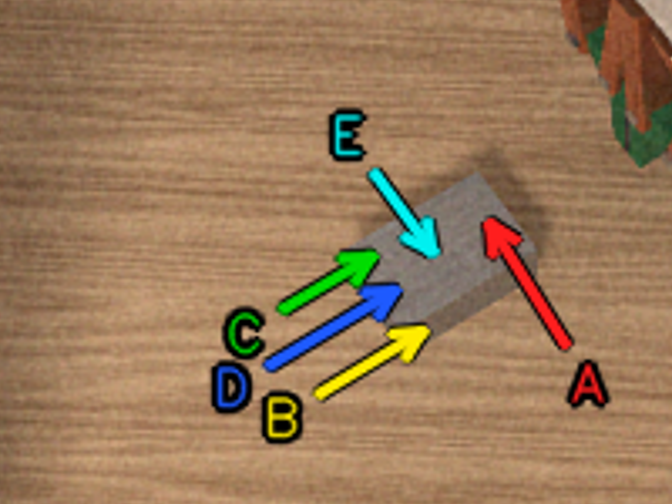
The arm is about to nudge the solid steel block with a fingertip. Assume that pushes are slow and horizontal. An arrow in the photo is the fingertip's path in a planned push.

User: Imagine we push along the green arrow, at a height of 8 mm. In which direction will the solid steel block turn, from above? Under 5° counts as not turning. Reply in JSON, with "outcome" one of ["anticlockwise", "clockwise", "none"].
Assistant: {"outcome": "clockwise"}
